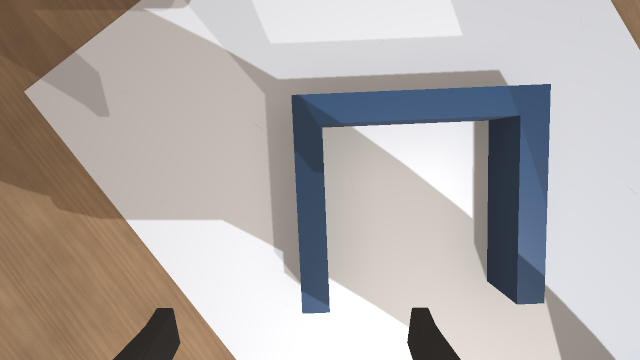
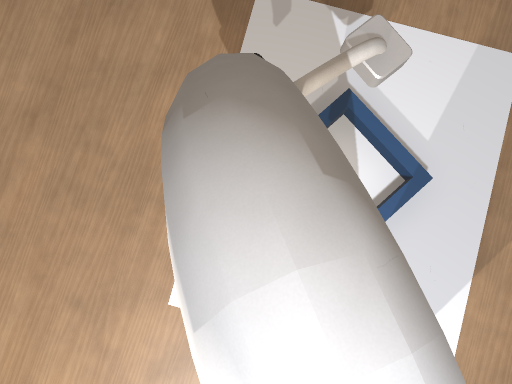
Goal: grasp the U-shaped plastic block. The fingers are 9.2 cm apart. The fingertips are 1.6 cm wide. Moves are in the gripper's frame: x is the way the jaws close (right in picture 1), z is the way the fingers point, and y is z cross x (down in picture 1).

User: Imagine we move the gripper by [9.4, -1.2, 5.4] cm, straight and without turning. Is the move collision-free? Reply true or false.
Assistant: true
